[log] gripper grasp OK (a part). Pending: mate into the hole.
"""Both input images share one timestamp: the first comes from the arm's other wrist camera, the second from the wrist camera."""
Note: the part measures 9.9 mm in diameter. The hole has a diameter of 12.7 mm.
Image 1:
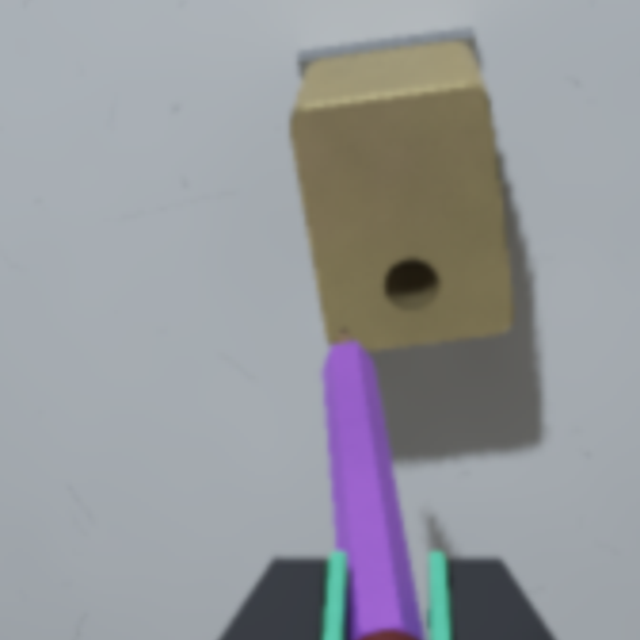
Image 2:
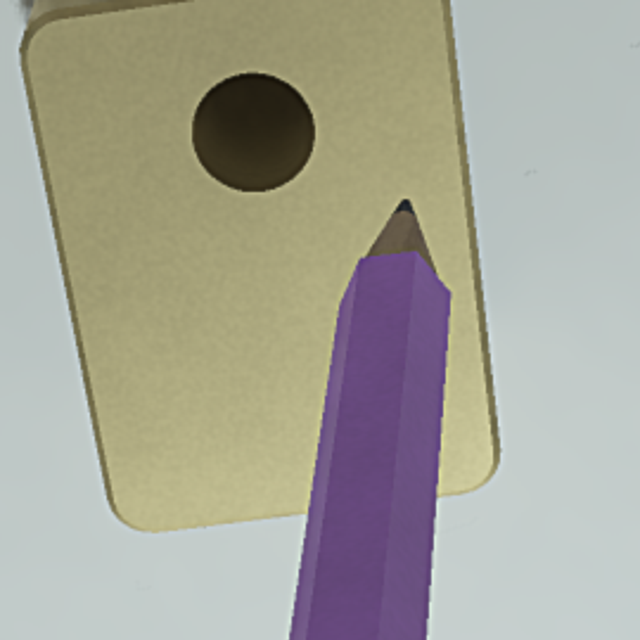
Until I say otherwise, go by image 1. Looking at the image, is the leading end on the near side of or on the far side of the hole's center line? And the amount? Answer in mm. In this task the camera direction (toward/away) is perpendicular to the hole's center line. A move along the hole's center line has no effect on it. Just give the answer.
far side, 1.1 mm
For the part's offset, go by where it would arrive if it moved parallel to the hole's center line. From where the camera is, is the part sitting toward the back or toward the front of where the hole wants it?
back
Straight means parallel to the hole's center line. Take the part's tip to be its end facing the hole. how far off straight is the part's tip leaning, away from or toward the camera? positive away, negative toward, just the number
+5°
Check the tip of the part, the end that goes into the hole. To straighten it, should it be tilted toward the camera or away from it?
Toward the camera
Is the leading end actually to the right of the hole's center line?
no
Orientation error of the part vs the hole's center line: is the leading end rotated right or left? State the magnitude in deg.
left, 4°
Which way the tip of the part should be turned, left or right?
It should be turned to the right.
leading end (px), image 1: x=342, y=330
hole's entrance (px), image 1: x=411, y=285
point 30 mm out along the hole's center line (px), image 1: x=414, y=340
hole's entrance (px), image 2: x=253, y=133
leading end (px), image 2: x=405, y=203
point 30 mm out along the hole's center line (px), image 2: x=247, y=237
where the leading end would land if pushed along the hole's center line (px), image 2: x=397, y=125
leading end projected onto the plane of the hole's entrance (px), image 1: x=346, y=288
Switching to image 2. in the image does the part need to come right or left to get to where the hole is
left
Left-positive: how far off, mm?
-14.8 mm
